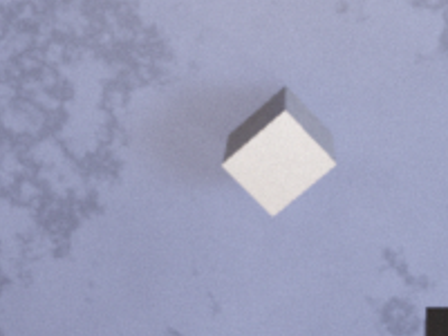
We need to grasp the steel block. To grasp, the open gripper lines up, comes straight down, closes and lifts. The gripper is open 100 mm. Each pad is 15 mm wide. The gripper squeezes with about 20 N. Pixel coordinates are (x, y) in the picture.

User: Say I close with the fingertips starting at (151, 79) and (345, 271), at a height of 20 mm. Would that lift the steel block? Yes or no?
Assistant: Yes
